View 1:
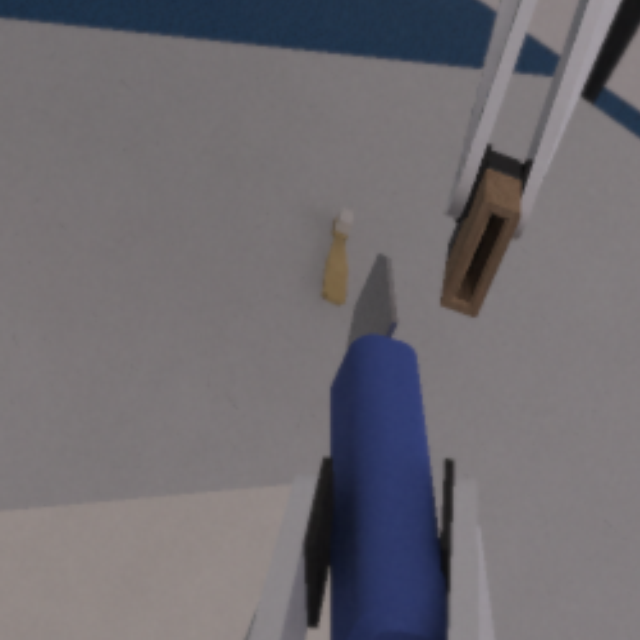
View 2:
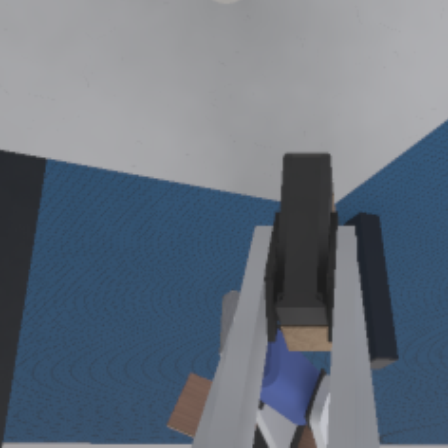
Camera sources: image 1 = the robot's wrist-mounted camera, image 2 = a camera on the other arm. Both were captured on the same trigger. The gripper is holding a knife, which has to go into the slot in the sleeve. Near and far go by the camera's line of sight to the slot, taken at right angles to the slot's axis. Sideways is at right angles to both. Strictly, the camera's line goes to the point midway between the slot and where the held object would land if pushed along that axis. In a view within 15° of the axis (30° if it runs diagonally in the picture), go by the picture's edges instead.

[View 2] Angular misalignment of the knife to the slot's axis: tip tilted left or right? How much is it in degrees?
8.9° left
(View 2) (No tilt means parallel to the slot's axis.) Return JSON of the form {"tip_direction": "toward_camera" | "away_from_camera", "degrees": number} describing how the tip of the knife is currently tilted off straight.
{"tip_direction": "away_from_camera", "degrees": 4.2}
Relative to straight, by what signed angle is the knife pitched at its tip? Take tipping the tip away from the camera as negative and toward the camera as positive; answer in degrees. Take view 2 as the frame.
-4.2°
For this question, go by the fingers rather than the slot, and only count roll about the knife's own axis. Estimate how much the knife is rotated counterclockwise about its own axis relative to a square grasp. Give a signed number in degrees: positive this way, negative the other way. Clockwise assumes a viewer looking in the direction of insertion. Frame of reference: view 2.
-22.4
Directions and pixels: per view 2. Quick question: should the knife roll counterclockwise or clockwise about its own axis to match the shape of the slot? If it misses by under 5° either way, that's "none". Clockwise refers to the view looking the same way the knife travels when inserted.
none
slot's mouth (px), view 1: [479, 260]
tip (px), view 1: [367, 280]
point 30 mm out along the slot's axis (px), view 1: [474, 328]
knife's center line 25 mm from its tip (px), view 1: [371, 352]
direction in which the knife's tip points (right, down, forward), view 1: [-0.13, -0.45, 0.88]
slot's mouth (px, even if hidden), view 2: [312, 279]
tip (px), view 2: [222, 323]
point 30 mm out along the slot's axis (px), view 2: [318, 317]
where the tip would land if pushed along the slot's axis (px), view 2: [202, 287]
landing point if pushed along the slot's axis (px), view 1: [384, 219]
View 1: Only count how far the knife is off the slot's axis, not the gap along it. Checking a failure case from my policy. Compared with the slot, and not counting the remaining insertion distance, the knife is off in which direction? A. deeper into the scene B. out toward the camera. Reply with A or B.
B
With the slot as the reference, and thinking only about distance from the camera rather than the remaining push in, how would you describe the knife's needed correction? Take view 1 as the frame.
Further from the camera
